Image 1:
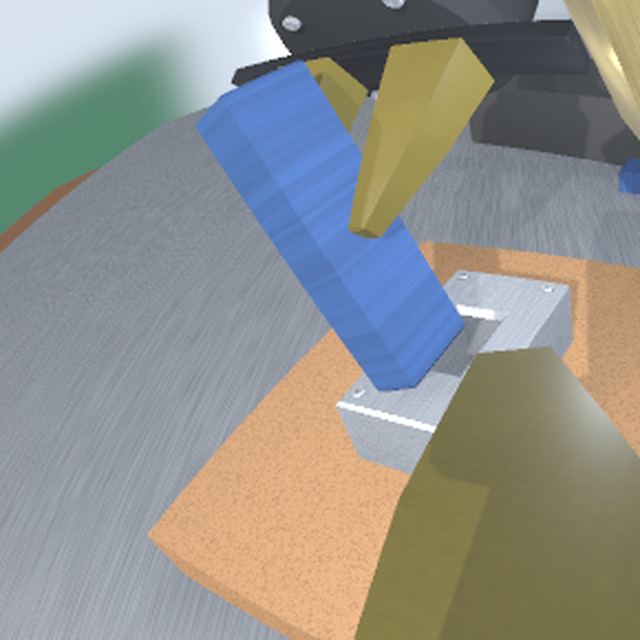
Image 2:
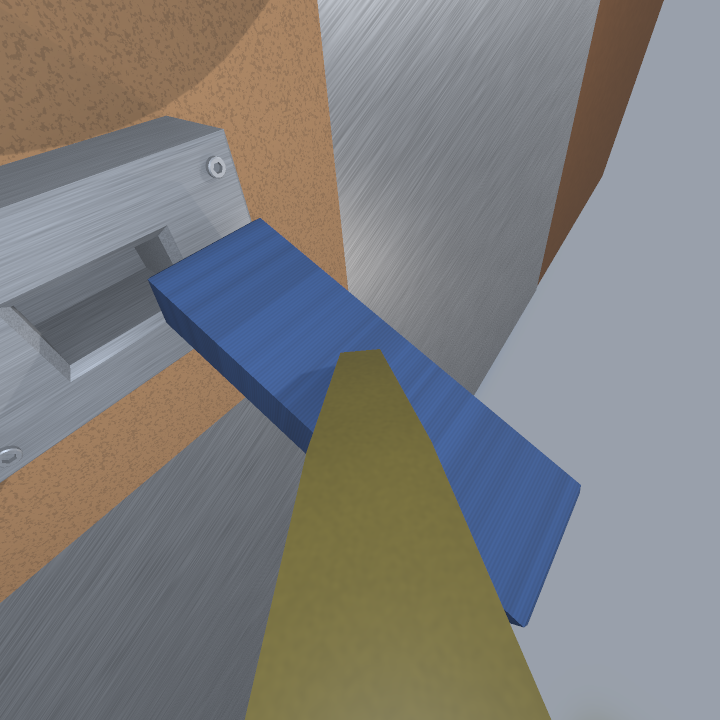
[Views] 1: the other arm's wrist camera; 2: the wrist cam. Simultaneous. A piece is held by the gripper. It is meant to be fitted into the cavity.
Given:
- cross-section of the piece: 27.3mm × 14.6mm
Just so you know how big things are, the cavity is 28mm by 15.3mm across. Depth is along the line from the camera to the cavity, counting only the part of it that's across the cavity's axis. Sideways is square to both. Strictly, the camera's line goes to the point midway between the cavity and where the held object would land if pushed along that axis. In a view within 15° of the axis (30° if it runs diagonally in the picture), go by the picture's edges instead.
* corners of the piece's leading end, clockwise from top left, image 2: (150, 277), (253, 220), (255, 260), (166, 315)
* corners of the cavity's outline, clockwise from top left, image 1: (458, 309), (500, 315), (457, 371), (413, 362)
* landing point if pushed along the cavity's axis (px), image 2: (194, 258)
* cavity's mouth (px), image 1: (458, 338)
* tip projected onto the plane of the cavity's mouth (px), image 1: (429, 376)
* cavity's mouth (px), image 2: (119, 303)
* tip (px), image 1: (424, 359)

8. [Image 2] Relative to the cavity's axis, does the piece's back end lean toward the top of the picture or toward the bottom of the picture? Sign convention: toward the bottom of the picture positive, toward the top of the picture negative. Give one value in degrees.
9
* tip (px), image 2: (210, 267)
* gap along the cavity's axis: 6 mm
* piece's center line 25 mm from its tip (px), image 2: (292, 339)

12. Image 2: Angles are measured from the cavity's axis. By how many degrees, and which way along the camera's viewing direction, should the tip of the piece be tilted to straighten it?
20° away from the camera

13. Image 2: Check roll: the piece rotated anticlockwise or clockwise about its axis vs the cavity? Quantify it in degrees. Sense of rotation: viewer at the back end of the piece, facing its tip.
0°

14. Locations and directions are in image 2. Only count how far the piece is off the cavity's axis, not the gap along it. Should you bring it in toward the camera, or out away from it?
In toward the camera

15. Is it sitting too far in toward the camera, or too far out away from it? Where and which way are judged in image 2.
Too far out away from it

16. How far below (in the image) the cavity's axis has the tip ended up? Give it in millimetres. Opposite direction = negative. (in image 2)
-17

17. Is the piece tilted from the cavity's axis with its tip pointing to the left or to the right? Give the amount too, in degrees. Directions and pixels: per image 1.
right, 17°

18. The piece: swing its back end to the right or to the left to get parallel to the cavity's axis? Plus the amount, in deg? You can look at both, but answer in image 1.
right, 17°
